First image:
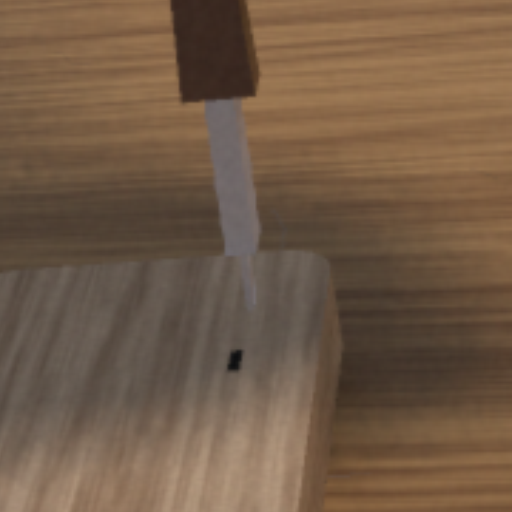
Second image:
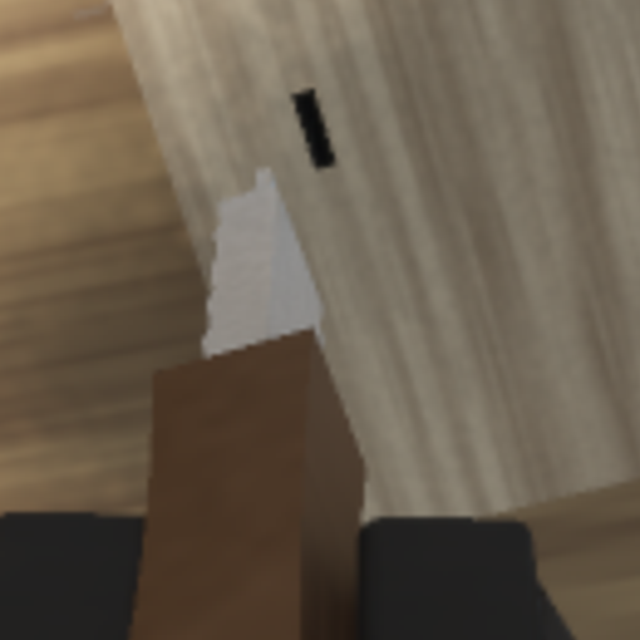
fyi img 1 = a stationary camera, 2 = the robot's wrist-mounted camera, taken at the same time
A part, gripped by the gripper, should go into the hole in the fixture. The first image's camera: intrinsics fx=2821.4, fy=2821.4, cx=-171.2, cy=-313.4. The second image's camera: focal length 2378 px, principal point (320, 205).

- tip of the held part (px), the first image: (252, 304)
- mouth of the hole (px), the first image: (234, 360)
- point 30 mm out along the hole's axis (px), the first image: (188, 80)
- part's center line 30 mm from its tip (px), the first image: (210, 14)
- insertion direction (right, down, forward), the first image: [0.18, 0.96, 0.20]
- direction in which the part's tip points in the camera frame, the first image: [0.16, 0.98, 0.13]
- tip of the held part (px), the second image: (275, 200)
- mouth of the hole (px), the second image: (314, 129)
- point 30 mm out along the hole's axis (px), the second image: (292, 365)
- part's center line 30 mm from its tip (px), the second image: (255, 517)
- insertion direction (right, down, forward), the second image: [0.03, -0.36, 0.93]
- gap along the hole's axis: 5.3 mm
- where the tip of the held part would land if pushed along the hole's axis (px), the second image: (279, 165)
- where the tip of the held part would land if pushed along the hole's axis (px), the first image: (260, 352)
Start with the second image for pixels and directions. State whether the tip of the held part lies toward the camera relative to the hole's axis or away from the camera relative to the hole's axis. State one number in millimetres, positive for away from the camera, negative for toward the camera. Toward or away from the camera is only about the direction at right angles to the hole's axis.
2.3
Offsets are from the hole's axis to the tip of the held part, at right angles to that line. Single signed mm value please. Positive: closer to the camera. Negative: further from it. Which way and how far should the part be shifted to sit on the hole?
2.3
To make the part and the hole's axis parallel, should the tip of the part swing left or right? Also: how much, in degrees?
right, 1 degree
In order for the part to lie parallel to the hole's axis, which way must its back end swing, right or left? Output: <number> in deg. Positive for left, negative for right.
1
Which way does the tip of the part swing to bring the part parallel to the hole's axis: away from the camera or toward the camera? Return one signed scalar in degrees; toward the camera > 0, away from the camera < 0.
-4
